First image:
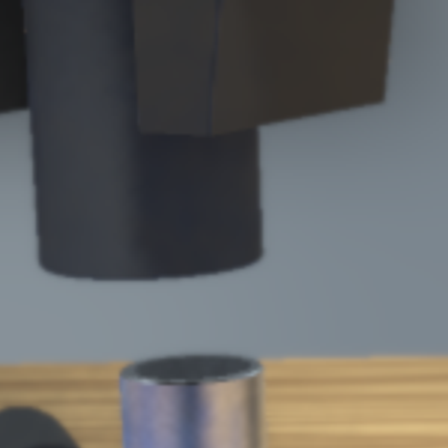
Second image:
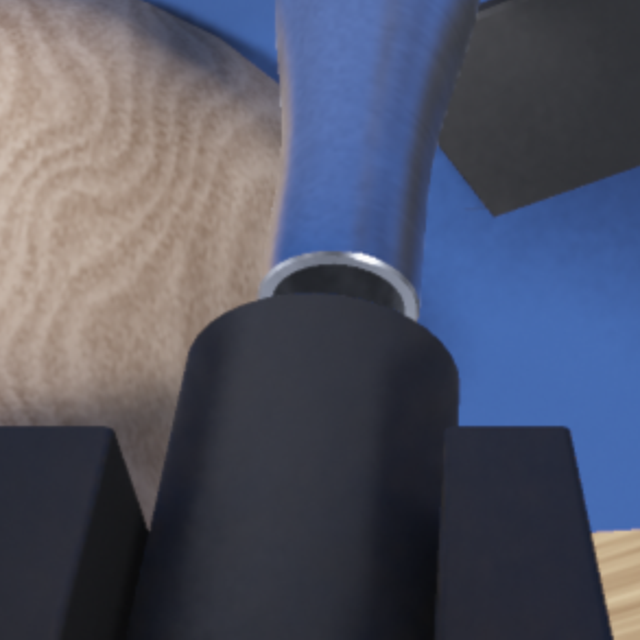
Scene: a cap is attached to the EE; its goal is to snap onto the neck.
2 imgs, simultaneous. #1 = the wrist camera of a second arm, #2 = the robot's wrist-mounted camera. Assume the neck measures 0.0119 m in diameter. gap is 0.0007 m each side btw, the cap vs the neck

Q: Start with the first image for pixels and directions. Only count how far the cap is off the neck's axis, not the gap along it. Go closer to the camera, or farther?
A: Farther.

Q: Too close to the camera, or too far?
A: Too close.
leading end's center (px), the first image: (151, 262)
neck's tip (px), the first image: (191, 367)
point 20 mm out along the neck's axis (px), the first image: (180, 123)
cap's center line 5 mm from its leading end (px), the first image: (148, 200)
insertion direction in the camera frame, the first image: [0.03, 0.97, 0.25]
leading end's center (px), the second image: (324, 377)
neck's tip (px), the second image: (338, 307)
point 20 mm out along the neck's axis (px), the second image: (307, 555)
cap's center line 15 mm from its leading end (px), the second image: (297, 586)
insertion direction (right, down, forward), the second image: [0.00, -0.68, 0.73]
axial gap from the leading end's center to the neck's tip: 9.3 mm
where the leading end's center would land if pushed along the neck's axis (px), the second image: (337, 270)
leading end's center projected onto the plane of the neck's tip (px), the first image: (156, 376)
